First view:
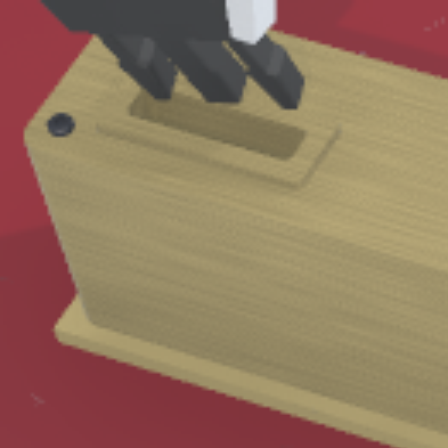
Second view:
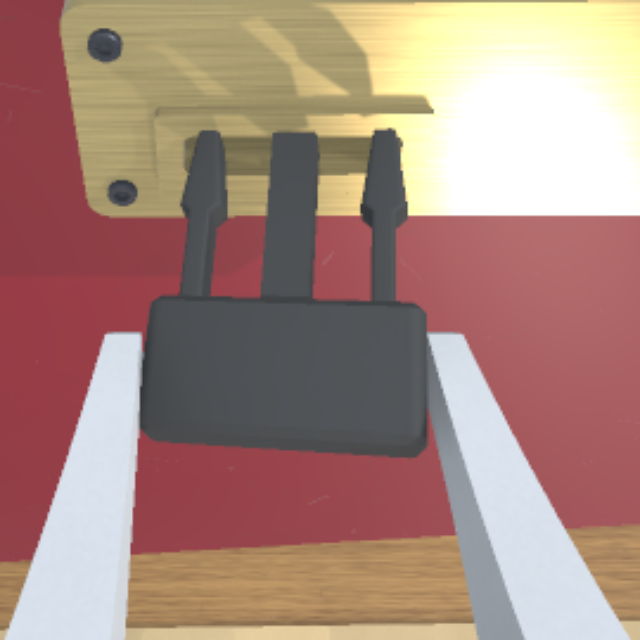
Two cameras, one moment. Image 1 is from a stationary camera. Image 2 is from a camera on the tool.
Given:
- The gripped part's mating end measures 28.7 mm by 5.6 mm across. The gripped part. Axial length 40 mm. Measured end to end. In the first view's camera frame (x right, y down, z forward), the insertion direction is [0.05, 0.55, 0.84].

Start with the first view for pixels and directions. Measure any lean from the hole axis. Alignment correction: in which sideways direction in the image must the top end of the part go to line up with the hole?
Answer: Right
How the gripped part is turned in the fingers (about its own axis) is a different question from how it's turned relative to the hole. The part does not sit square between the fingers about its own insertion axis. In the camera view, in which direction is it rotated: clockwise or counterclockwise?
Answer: Counterclockwise
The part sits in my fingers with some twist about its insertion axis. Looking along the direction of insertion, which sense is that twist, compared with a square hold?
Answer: Counterclockwise
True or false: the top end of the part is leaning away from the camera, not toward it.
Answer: False
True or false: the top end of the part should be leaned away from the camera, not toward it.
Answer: True
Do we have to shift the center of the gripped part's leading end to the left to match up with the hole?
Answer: yes
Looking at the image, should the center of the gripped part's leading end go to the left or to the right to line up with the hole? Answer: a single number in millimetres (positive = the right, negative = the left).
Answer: -3.4
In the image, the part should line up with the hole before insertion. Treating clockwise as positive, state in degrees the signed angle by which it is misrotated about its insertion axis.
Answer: -9°
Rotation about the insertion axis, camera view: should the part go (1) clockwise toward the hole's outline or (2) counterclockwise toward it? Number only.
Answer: 1
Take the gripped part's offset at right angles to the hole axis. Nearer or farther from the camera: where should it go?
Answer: nearer
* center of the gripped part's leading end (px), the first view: (229, 89)
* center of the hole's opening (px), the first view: (216, 122)
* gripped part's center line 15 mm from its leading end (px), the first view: (188, 43)
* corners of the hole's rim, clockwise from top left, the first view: (145, 83), (310, 131), (289, 162), (123, 113)
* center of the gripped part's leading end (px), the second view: (296, 141)
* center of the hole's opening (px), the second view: (291, 156)
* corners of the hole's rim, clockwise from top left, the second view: (182, 136), (404, 135), (397, 174), (184, 175)
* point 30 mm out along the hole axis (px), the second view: (307, 328)
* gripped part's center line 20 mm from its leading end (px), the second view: (288, 280)
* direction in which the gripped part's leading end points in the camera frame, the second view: [0.10, -0.89, 0.44]
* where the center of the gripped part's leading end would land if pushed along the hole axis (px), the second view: (295, 128)
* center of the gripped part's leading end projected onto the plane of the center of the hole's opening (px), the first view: (232, 101)
